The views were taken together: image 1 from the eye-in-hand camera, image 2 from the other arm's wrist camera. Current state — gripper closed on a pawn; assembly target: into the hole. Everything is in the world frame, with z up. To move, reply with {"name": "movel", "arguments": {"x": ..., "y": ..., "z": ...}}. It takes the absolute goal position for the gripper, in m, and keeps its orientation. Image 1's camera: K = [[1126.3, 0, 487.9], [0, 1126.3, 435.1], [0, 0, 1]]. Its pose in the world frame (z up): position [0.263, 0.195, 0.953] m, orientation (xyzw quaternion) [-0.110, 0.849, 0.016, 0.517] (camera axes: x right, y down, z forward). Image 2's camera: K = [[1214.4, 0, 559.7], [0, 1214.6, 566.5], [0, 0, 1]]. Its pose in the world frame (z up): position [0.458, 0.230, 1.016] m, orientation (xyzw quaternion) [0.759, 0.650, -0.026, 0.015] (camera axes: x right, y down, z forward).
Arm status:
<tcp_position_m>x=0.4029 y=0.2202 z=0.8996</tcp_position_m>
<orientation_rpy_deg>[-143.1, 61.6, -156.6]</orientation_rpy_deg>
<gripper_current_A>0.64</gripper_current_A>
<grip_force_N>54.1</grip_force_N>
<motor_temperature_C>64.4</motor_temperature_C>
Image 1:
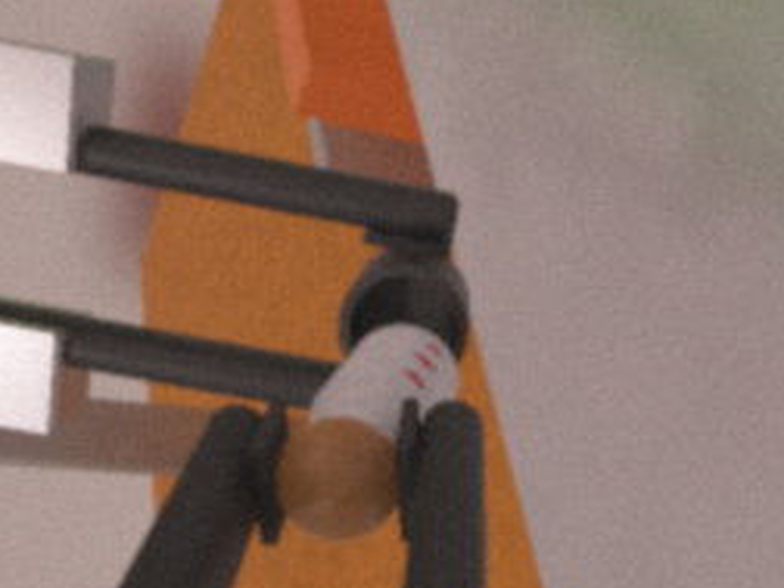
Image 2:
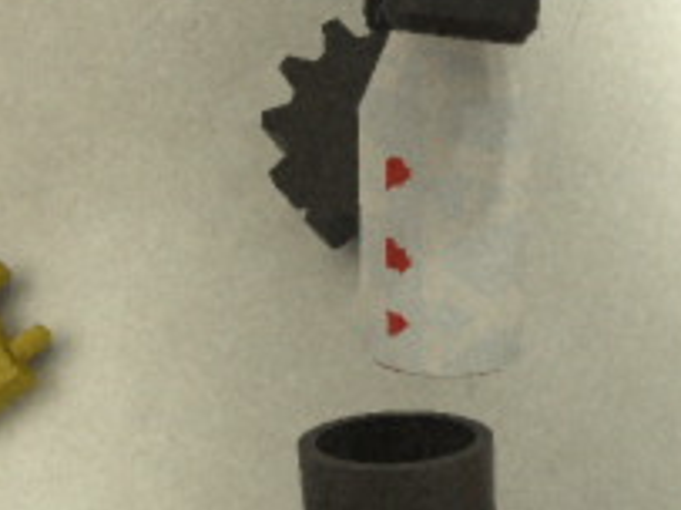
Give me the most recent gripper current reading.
0.64 A

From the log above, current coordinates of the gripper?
x=0.4029 y=0.2202 z=0.8996

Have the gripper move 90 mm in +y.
{"name": "movel", "arguments": {"x": 0.4029, "y": 0.3102, "z": 0.8996}}
